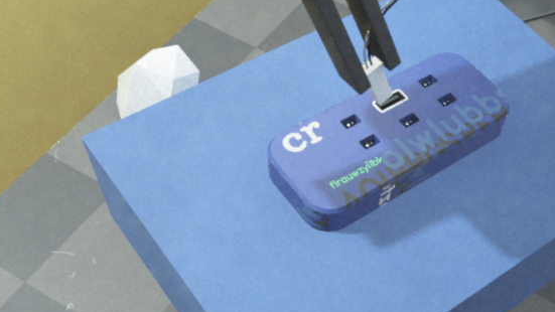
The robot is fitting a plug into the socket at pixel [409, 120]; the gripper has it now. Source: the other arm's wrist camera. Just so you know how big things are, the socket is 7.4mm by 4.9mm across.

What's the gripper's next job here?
Swing the plug's upper end 21 deg to the right and 6 deg further from the camera, pivoting on its bottom. Move the plug 12 mm to the right and 4 mm nearer to the camera. Then push it straight in.
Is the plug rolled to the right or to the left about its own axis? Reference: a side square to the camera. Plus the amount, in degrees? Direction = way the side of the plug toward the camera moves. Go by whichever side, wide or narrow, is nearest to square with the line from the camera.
right, 19 deg
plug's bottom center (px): [383, 97]
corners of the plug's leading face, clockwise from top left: [372, 99], [386, 88], [393, 94], [379, 105]
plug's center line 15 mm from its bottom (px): [371, 71]
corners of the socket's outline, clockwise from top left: [398, 120], [412, 112], [420, 120], [406, 128]
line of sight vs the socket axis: 42 deg
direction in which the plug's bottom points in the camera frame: [0.28, 0.46, 0.84]
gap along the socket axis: 6 mm
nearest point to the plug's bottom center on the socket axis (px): [411, 109]
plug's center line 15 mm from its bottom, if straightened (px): [386, 69]
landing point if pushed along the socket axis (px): [381, 108]
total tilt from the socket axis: 22 deg
